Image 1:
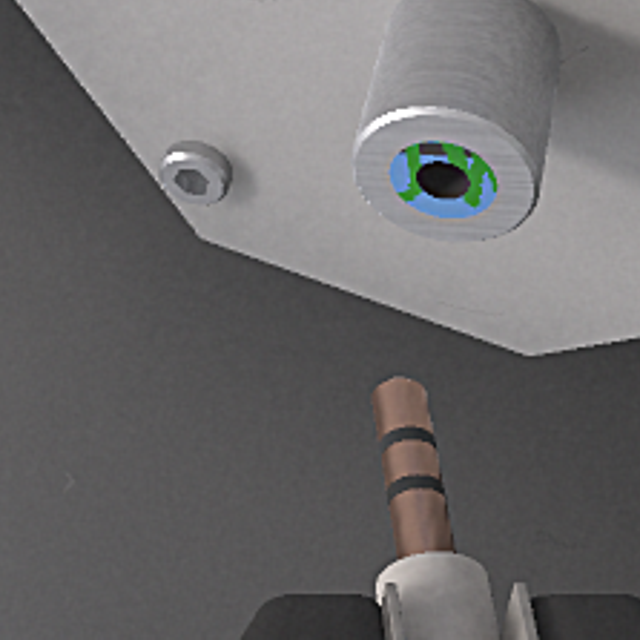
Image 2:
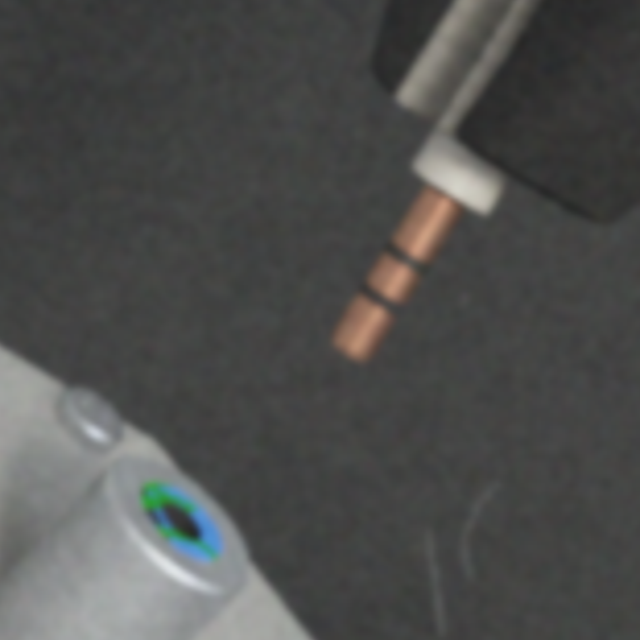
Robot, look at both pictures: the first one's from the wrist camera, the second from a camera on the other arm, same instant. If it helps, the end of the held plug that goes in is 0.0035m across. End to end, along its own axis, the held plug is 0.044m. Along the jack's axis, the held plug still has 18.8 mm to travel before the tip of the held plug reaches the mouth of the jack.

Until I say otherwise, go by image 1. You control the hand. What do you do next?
Tilt the held plug's tail end 18 deg left, pivoting on its leading end. Shift the held plug 0.6 mm closer to the camera. Then push it straight in.

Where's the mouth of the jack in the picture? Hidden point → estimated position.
(442, 180)

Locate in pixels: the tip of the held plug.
(397, 389)

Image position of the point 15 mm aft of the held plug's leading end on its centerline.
(434, 598)

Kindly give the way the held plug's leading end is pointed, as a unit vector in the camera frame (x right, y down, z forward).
[0.00, -0.63, 0.78]

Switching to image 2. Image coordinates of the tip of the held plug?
(348, 352)

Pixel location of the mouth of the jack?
(181, 521)

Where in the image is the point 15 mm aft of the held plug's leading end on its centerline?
(456, 178)

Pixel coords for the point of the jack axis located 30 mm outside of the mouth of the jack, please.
(442, 242)

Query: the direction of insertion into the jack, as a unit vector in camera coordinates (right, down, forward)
[-0.66, 0.71, 0.25]

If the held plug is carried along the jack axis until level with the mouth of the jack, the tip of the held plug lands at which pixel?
(187, 524)

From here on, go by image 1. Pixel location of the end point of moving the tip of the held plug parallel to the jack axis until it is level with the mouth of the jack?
(441, 185)
